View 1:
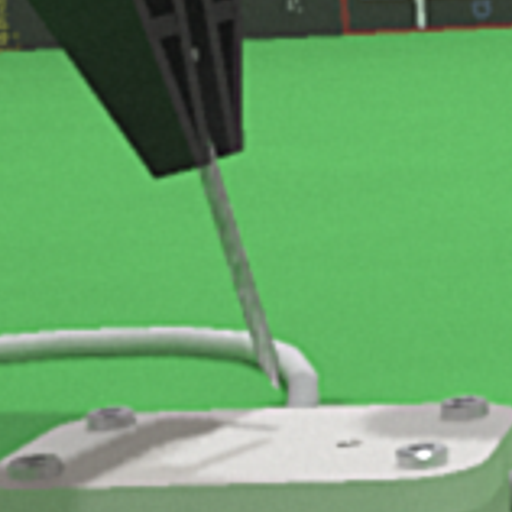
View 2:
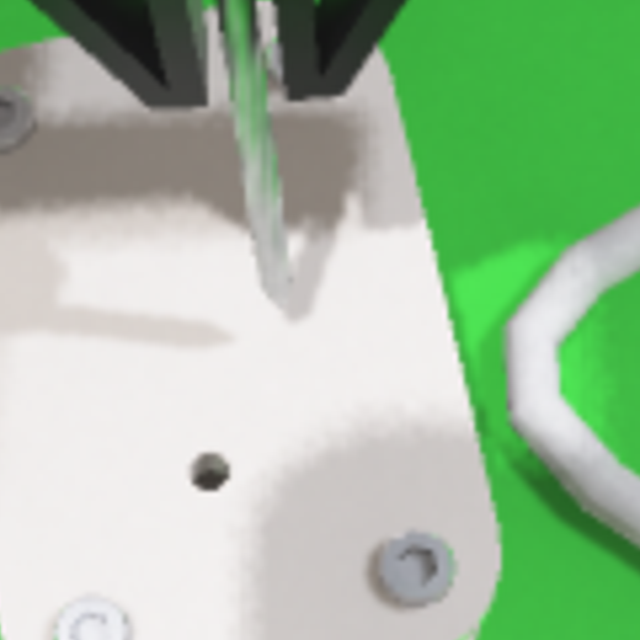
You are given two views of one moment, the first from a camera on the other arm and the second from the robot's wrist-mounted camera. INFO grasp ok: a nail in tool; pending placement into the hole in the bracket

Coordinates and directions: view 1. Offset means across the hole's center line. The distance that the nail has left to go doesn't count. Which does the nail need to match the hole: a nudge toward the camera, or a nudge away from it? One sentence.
It needs a nudge toward the camera.
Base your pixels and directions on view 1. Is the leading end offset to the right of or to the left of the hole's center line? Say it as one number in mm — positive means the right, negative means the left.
-6.2
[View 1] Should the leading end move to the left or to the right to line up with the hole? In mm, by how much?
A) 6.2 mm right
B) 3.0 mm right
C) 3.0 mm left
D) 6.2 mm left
A
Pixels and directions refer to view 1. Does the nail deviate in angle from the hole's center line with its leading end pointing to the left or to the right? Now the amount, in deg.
Right, 12°
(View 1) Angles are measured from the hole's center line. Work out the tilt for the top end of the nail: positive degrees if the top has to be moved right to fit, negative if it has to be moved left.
+12°
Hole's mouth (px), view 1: (349, 443)
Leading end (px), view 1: (277, 388)
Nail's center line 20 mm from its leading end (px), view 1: (213, 184)
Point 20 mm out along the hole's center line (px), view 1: (331, 228)
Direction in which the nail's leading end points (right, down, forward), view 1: [0.26, 0.94, 0.22]
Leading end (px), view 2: (279, 308)
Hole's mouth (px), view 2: (209, 471)
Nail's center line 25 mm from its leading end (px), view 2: (241, 42)
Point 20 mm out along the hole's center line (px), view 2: (192, 359)
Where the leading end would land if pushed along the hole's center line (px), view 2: (279, 332)
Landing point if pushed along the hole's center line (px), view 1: (281, 431)
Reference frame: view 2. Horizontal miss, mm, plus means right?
5.0 mm
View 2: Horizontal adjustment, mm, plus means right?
-5.0 mm
